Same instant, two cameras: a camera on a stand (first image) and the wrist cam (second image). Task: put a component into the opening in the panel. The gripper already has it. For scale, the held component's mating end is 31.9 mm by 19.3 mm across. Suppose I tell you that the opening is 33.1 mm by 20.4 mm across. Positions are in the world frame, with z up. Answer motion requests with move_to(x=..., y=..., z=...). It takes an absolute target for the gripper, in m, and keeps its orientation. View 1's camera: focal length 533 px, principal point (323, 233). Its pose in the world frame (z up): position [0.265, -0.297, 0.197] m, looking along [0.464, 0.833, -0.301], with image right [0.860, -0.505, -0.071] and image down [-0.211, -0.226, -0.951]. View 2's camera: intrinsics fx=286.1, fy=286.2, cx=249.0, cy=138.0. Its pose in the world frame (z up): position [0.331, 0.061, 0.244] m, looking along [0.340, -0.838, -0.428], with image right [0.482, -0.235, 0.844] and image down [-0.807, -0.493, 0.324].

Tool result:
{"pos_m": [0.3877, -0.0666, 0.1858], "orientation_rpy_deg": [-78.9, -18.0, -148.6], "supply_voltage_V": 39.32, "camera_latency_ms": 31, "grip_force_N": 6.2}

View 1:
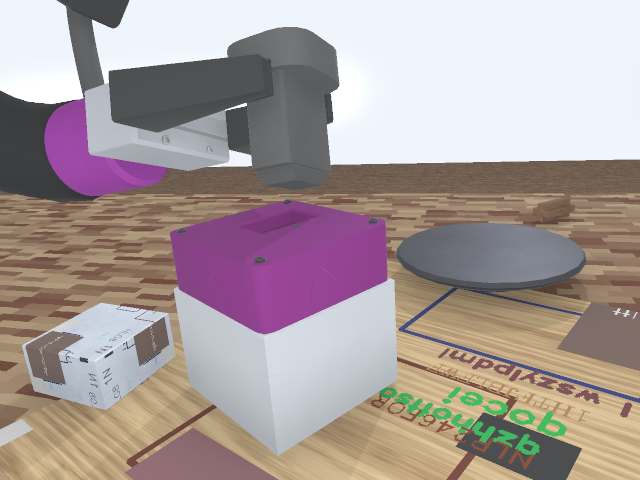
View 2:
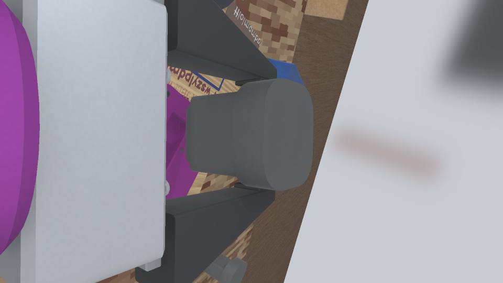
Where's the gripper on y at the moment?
-0.0666 m
